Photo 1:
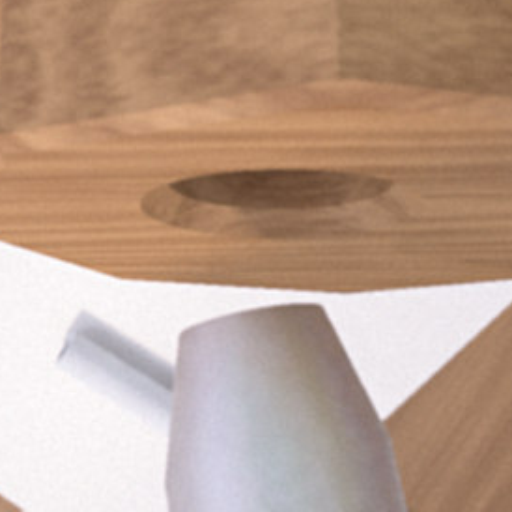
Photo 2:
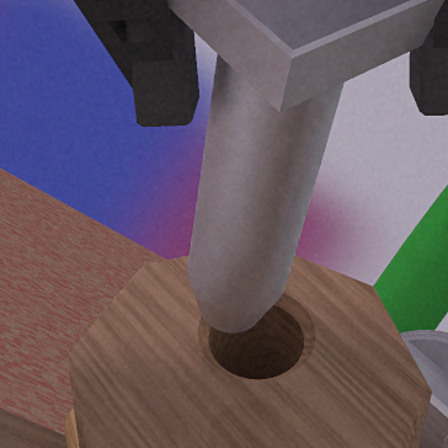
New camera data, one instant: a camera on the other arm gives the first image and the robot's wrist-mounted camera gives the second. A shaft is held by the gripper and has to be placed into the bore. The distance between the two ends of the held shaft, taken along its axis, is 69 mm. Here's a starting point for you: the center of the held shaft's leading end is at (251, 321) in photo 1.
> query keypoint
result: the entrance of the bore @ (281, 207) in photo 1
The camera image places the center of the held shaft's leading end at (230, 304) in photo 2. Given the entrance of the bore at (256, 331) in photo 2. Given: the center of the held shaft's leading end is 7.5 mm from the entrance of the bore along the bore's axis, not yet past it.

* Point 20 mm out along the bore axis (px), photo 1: (285, 505)
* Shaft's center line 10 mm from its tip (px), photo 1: (278, 465)
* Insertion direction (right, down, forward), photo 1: [0.01, -0.91, 0.41]
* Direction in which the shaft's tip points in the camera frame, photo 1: [-0.18, -0.89, 0.42]
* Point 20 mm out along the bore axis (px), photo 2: (259, 249)
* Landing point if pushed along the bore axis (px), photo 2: (230, 333)
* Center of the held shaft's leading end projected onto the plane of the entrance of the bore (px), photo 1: (251, 220)

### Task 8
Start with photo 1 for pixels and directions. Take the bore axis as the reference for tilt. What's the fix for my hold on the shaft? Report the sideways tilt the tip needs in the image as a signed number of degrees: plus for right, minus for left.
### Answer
10.8°

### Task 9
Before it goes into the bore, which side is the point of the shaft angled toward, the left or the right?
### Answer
It's angled toward the left.

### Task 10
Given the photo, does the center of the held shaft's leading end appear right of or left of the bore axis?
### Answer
Left

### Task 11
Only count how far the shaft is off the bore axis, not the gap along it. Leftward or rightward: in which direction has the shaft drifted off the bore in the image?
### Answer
Leftward

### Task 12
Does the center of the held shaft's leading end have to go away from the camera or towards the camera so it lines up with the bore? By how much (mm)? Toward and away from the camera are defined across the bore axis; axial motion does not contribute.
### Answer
Towards, 4.0 mm
